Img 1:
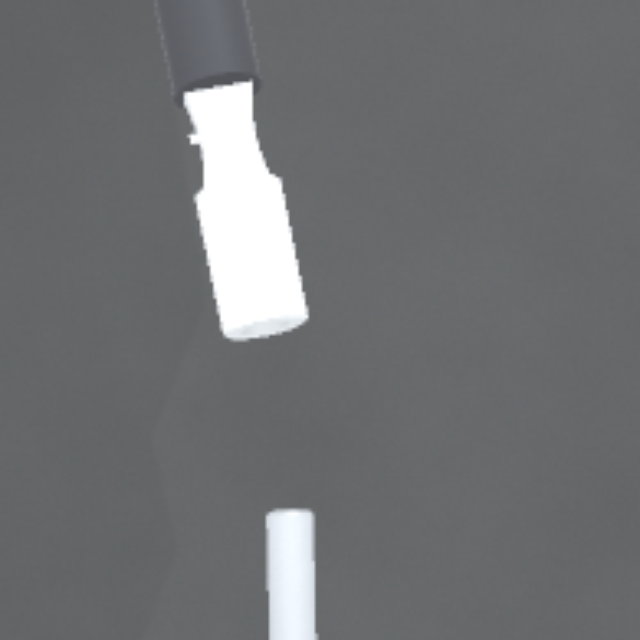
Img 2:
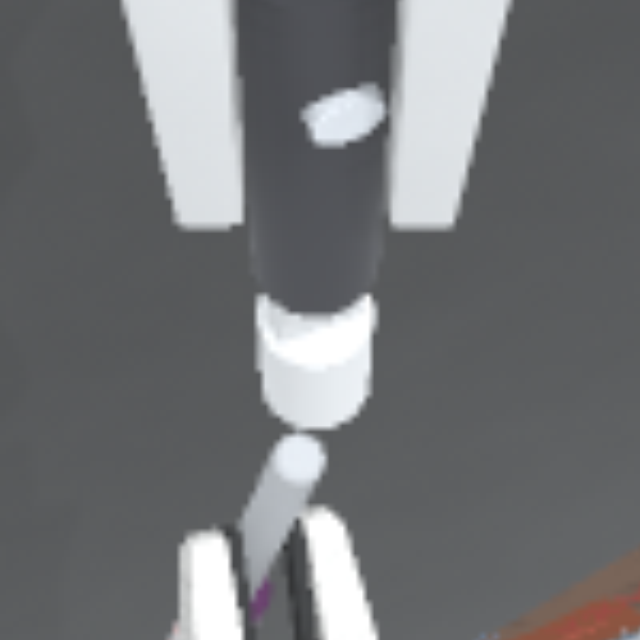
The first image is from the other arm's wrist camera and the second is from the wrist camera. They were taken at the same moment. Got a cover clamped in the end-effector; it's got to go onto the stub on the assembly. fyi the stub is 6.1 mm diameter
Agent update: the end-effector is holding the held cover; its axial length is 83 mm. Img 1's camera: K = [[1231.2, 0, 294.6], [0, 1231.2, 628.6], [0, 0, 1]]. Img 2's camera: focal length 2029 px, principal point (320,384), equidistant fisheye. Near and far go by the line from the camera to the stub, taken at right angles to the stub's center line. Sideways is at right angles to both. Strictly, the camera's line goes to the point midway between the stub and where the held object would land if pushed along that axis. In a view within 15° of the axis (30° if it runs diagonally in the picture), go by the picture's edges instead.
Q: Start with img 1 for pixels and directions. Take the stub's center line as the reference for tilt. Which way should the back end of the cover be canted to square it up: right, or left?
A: It should be canted right.

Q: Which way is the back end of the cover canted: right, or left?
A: It's canted left.

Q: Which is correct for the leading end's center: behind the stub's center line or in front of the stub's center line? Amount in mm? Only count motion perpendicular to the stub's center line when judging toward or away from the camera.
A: behind, 0.5 mm

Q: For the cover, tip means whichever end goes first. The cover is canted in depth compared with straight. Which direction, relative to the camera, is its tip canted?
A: Toward the camera
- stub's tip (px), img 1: (289,511)
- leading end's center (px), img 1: (266,328)
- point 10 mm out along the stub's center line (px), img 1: (287,433)
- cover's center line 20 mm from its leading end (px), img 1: (234,174)
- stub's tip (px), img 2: (300,456)
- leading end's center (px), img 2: (315,379)
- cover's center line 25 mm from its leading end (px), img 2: (315,283)
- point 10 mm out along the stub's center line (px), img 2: (315,425)
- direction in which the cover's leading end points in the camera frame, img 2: [0.00, 0.36, 0.93]
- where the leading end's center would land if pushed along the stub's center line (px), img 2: (278,457)
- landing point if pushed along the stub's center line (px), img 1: (270,511)

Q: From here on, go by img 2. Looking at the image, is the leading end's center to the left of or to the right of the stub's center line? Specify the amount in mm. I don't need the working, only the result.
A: left, 2.2 mm

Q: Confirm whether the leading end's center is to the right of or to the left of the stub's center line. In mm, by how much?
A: left, 2.2 mm
